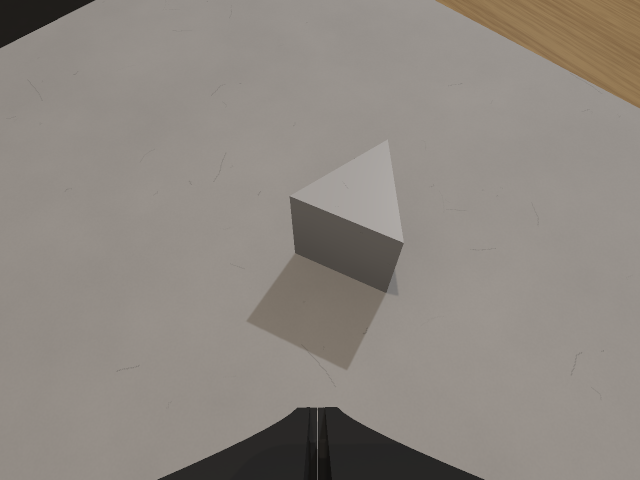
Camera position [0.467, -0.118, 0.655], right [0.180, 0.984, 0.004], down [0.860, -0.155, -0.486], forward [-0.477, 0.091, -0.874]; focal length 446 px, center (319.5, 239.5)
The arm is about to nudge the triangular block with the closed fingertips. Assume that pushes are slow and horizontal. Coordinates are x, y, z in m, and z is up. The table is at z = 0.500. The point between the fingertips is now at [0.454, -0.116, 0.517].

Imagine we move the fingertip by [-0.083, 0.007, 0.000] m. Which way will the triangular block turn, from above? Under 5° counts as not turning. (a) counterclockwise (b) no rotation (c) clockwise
c
